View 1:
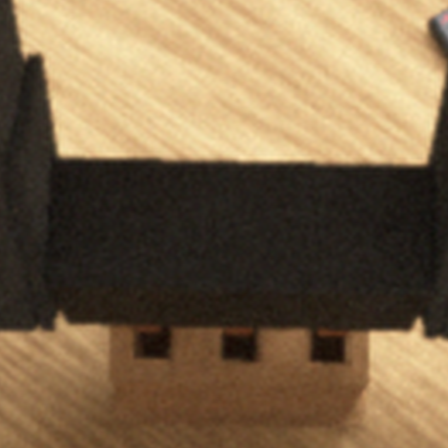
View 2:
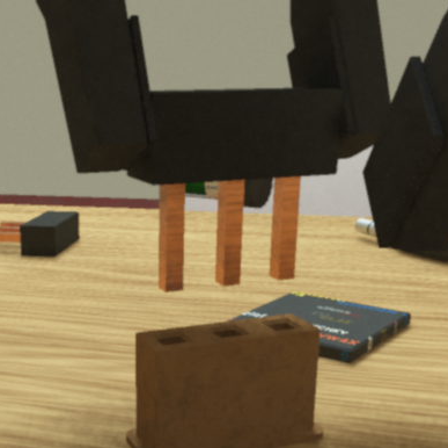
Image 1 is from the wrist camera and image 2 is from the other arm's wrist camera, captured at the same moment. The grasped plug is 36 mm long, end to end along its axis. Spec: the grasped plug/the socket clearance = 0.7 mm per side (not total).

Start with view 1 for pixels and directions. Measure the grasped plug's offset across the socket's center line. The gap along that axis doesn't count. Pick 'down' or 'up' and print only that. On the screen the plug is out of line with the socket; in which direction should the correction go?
down
